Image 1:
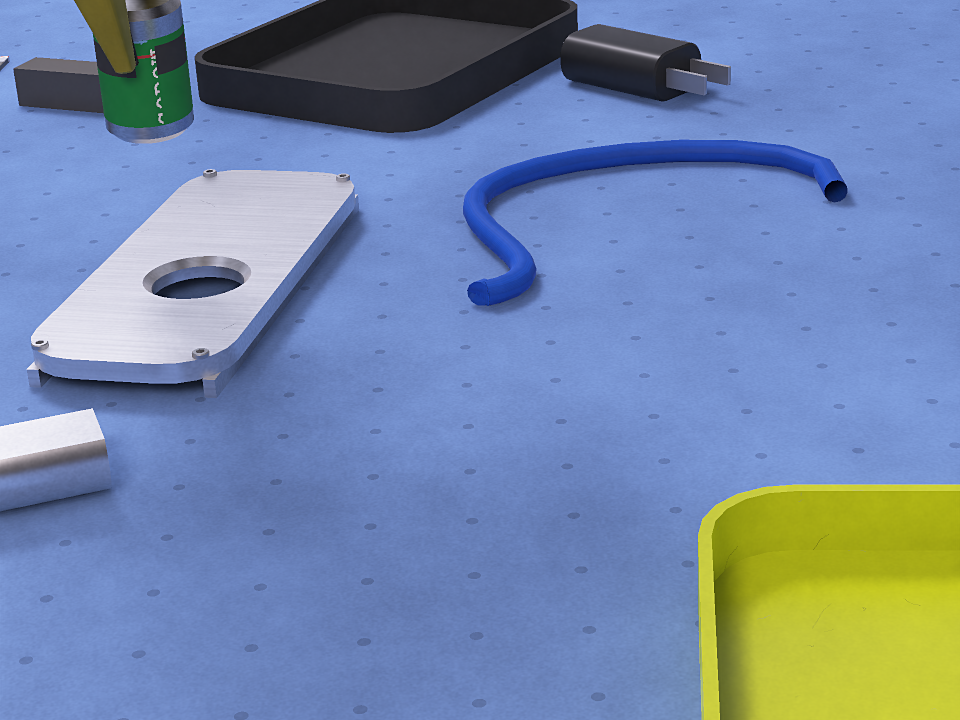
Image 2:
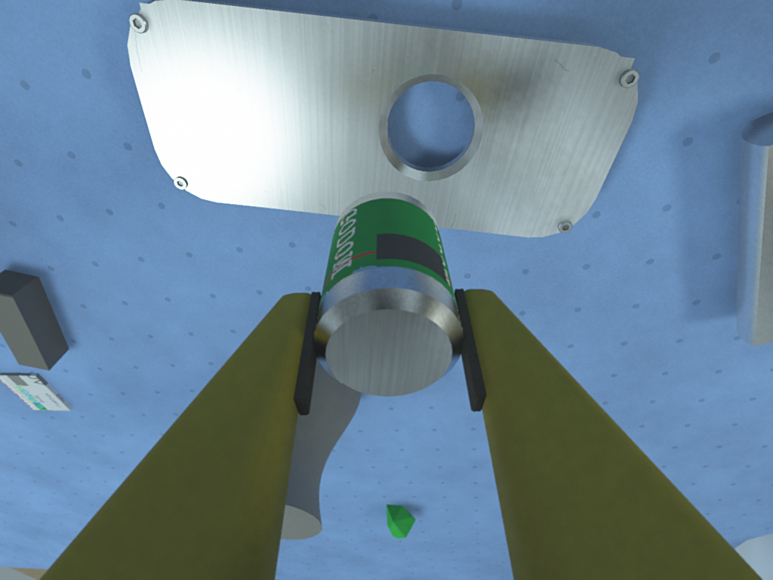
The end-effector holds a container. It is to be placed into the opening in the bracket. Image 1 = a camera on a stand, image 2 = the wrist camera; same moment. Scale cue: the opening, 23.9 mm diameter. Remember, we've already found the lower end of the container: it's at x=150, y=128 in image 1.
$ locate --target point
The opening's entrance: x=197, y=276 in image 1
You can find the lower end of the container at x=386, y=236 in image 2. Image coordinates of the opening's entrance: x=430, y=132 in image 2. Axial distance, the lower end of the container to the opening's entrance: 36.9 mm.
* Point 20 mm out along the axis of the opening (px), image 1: x=188, y=204
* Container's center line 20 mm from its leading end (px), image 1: x=141, y=54
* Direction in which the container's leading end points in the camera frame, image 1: [0.03, 0.86, 0.51]
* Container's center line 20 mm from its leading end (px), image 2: x=387, y=293
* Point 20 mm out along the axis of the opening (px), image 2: x=431, y=160
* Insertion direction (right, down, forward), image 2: [0.08, -0.64, 0.77]
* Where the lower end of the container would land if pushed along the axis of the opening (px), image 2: x=396, y=168
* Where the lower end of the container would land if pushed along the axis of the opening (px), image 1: x=168, y=262
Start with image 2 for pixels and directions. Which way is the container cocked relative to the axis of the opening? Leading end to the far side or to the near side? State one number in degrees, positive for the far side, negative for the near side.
2
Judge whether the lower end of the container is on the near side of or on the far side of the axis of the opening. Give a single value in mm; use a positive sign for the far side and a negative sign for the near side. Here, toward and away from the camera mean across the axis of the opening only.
10.5
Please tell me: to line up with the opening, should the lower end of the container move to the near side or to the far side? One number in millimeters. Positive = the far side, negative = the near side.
-10.5
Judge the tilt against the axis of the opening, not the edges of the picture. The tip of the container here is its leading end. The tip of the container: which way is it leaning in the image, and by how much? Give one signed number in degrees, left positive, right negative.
5°
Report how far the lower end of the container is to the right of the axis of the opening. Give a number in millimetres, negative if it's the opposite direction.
-8.7
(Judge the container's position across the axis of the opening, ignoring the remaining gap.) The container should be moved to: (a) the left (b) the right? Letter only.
b
